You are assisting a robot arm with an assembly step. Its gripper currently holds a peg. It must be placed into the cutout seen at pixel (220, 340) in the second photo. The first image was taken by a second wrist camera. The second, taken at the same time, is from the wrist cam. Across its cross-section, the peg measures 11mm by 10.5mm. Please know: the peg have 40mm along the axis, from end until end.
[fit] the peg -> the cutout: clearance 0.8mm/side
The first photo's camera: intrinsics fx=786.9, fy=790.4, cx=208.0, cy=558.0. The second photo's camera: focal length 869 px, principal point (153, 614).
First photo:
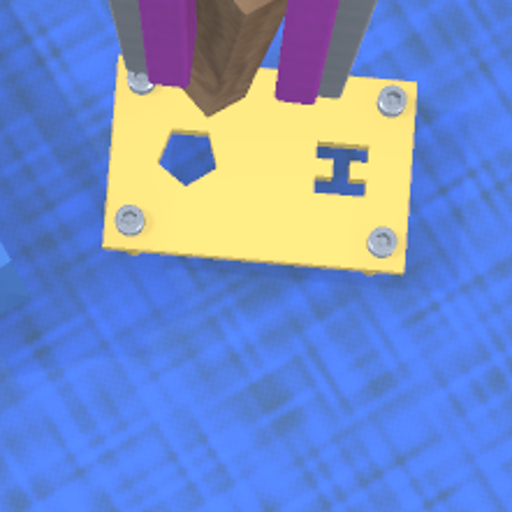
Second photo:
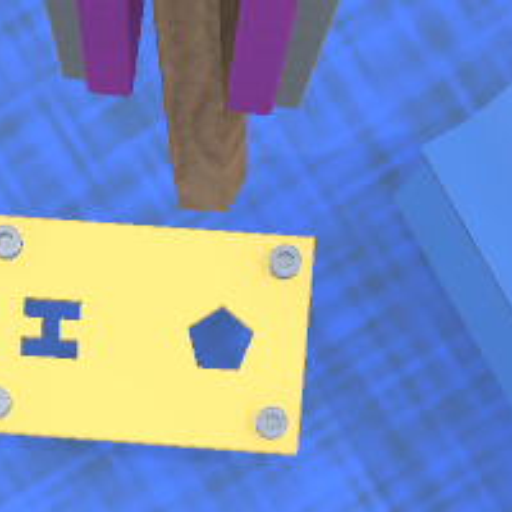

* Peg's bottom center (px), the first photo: (212, 78)
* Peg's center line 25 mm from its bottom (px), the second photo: (197, 26)
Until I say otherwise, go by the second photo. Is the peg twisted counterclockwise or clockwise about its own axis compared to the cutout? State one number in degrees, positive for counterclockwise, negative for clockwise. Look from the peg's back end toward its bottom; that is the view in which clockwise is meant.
-3
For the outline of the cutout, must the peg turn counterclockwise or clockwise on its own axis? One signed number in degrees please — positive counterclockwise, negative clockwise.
3
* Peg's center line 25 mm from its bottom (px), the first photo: (234, 13)
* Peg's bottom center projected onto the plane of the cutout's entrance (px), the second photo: (198, 283)
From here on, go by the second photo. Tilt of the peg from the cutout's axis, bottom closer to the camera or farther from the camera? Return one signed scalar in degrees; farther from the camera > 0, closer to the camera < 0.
-16
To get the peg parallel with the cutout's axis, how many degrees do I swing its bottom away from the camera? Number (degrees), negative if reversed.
16
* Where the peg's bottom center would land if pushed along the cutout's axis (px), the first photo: (207, 205)
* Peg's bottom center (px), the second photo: (207, 183)
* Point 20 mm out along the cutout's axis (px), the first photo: (187, 97)
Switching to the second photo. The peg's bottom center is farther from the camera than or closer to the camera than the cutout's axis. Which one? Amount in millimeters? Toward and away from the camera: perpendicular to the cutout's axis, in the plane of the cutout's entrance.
Farther, 10.2 mm
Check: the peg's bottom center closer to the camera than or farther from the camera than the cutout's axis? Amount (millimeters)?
Farther, 10.2 mm
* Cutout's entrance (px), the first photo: (188, 155)
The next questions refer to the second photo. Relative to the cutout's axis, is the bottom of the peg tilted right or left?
Right
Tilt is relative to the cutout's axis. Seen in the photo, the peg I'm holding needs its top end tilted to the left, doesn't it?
No
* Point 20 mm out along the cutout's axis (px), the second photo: (226, 307)
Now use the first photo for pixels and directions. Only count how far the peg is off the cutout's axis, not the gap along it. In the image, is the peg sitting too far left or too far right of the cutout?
Right
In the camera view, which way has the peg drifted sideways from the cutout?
To the right
